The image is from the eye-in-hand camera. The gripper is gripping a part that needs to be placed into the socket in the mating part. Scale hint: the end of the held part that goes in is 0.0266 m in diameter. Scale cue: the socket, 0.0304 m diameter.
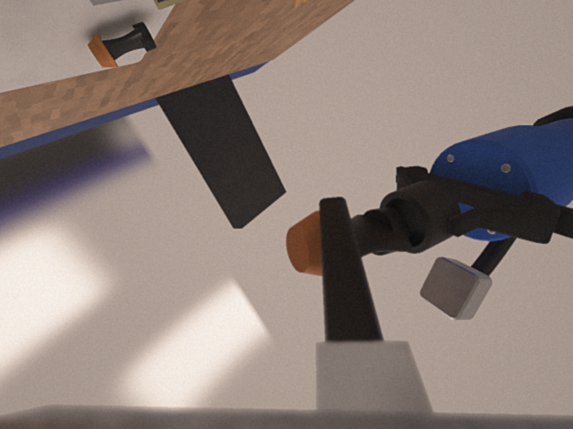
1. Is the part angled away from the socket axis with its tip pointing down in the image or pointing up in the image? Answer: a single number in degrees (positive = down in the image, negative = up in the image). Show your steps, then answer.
Tip at x=390, y=229
50 mm back along its center line: x=319, y=244
If it were straight, that would be at x=319, y=261
The difference has a component of 14.8 px up in the image
At about 1.98 px/mm, that's 14.8 / 1.98 = 7.5 mm
Its tail end leans asin(7.5 / 50) = 9° that way, so its tip points down in the image
=> 9
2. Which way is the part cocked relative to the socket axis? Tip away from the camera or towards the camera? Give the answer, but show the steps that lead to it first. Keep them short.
Tip at x=390, y=229
50 mm back along its center line: x=319, y=244
If it were straight, that would be at x=319, y=261
The difference has a component of 5.2 px towards the camera
At about 0.81 px/mm, that's 5.2 / 0.81 = 6.4 mm
Its tail end leans asin(6.4 / 50) = 7° that way, so its tip points away from the camera
=> Away
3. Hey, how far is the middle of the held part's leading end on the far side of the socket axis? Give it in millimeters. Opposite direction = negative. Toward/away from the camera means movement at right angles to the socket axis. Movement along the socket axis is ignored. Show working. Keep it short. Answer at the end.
Tip at x=390, y=229, socket at x=402, y=223
Gap along the axis ≈ 7.5 mm
Pushed straight in, it lands at x=400, y=225
Its miss has a component of 3.3 px away from the camera
Scale that way ≈ 1.2 px/mm
Offset = 3.3 / 1.2 = 2.8 mm
=> 2.8
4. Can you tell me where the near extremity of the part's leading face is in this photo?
x=407, y=222
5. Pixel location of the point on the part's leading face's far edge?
x=376, y=235
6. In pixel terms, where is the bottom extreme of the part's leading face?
x=399, y=249
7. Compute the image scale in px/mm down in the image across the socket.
1.7
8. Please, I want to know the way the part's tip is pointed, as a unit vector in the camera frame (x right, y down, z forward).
[0.89, -0.13, 0.44]
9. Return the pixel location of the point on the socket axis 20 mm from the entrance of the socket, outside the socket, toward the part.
x=377, y=234
